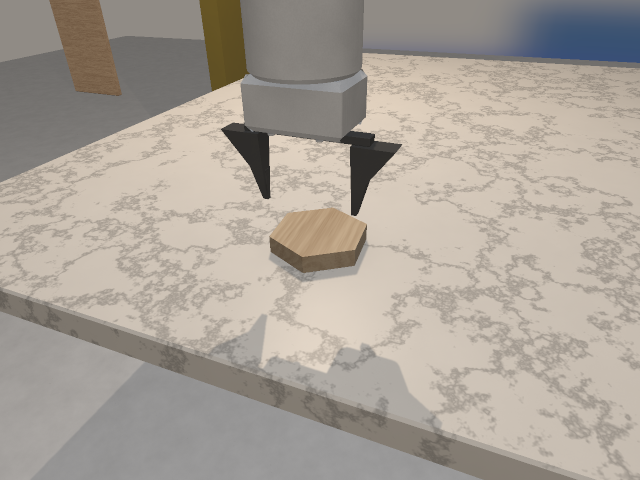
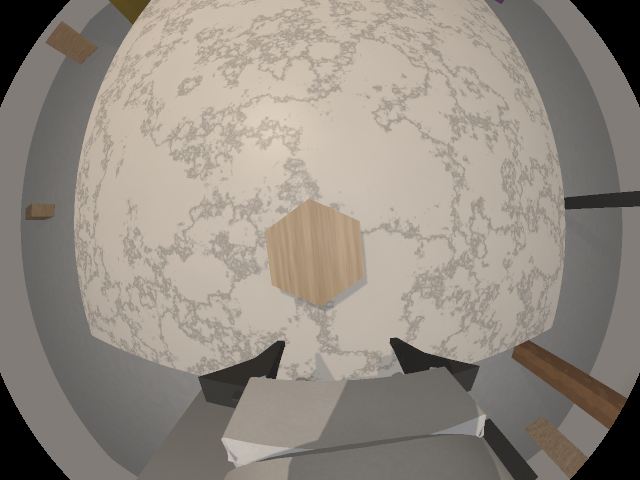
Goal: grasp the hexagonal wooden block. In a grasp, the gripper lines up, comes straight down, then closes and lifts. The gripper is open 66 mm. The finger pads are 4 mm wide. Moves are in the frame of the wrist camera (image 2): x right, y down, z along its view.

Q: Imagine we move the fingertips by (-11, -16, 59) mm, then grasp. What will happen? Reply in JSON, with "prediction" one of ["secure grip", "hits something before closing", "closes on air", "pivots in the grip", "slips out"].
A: {"prediction": "slips out"}
